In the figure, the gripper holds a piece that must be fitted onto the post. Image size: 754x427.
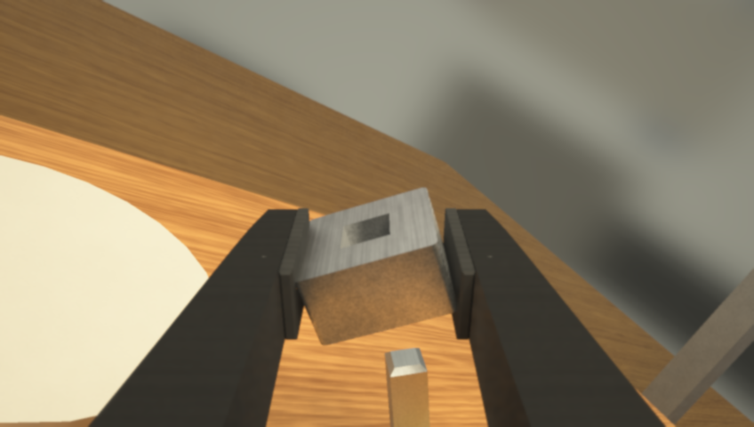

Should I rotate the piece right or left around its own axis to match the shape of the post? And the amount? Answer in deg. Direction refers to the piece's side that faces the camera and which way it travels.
right, 8 deg
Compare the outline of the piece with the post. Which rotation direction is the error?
Clockwise
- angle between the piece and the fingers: 92 deg
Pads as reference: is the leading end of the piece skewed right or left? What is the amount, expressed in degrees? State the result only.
right, 17 deg
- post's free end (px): (405, 357)
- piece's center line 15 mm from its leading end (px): (365, 230)
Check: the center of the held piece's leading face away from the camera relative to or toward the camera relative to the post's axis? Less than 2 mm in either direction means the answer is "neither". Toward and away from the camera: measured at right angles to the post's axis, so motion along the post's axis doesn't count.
toward
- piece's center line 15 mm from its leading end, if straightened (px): (383, 227)
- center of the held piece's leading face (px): (387, 291)
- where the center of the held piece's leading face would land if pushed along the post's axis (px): (394, 384)
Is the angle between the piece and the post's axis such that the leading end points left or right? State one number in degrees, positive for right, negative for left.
13
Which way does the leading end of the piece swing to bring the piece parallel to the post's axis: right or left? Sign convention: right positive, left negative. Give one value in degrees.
-13
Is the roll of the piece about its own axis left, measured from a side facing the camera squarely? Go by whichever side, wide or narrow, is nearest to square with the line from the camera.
yes
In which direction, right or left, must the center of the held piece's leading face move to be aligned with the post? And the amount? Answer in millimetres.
right, 2.9 mm
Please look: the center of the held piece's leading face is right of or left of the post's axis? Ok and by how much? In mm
left, 2.9 mm
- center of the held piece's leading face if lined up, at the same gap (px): (399, 268)
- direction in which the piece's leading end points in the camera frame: [0.30, 0.87, 0.39]
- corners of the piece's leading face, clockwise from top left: (331, 275), (443, 244), (459, 312), (320, 348)
